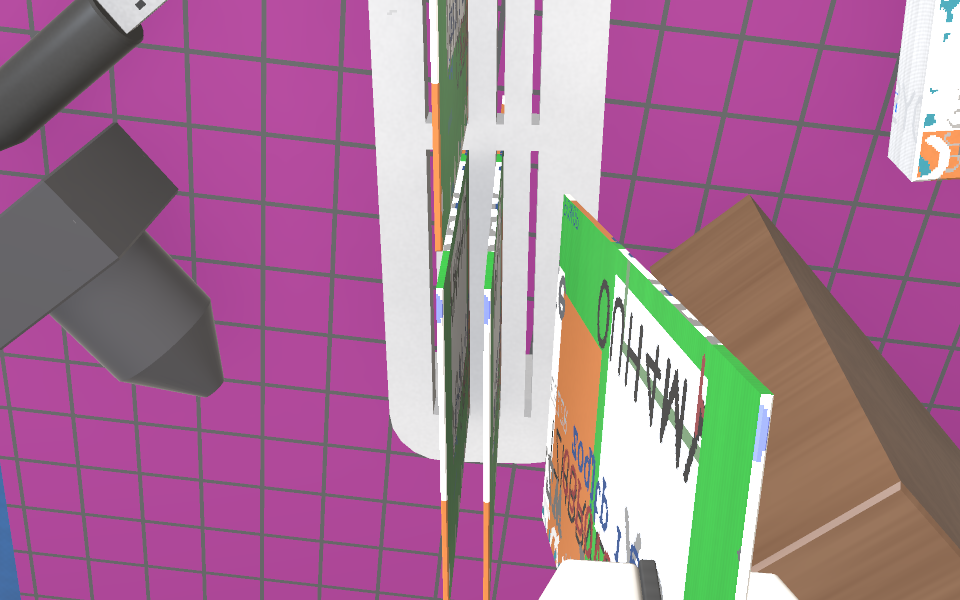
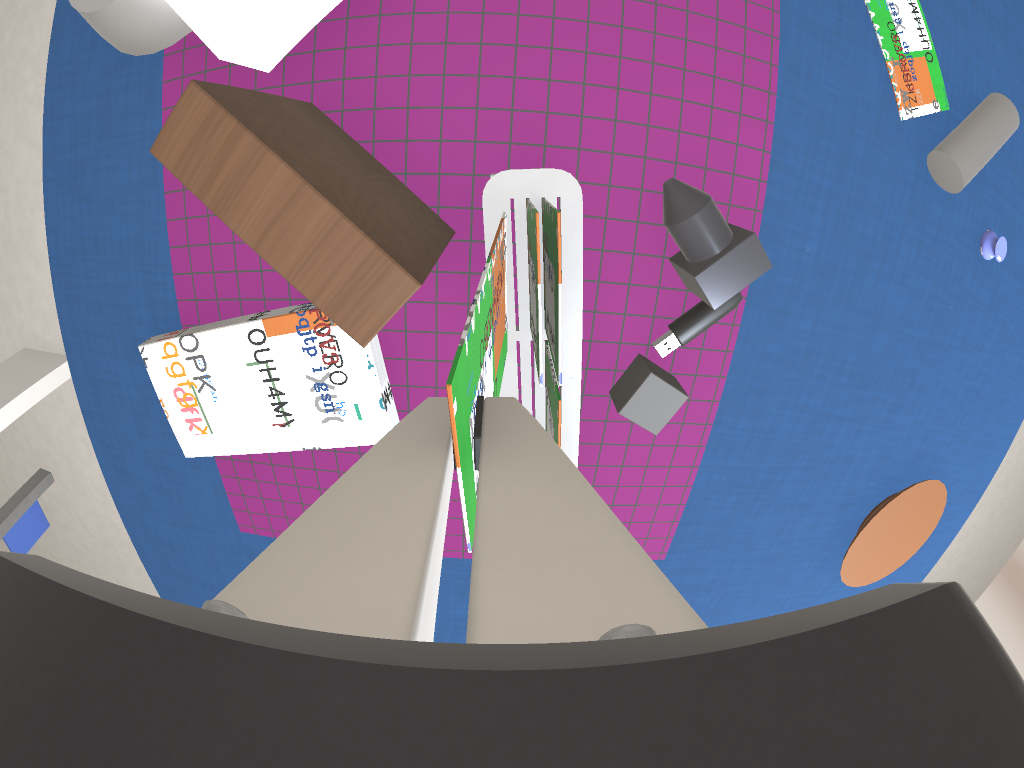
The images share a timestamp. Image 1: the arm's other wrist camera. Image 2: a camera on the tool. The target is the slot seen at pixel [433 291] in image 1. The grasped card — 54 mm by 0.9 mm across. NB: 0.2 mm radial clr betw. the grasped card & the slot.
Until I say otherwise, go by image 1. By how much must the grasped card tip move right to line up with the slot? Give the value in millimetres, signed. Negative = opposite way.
-21.6

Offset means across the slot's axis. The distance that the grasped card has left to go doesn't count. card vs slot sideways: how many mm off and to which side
21.6 mm, right
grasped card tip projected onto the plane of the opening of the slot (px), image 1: [552, 289]

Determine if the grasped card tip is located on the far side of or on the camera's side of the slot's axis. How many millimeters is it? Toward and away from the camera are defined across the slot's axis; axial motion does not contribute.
2.2 mm to the camera's side

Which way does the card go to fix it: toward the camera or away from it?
Away from the camera, 2.2 mm.
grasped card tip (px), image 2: [505, 285]

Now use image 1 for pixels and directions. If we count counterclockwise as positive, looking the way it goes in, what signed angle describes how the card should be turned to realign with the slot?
3°
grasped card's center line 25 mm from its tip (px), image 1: [582, 421]

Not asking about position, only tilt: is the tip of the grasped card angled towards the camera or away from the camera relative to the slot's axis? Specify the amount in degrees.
13° away

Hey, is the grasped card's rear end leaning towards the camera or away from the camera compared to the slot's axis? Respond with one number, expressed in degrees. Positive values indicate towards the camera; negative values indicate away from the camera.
13
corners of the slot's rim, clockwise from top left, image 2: [556, 199], [560, 199], [562, 326], [558, 327]
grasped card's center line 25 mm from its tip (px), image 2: [496, 324]
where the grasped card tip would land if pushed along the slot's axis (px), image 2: [505, 269]
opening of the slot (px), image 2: [559, 265]
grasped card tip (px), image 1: [554, 361]

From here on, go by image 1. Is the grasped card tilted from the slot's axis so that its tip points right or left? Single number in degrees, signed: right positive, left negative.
-6

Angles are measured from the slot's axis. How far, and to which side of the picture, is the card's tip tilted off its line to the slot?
6° to the left
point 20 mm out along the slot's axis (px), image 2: [566, 277]
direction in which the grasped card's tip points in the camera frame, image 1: [-0.08, -0.26, 0.96]

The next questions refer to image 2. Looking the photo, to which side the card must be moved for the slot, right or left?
Right

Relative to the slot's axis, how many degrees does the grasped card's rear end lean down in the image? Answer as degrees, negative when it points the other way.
13

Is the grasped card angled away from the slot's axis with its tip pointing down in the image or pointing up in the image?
up
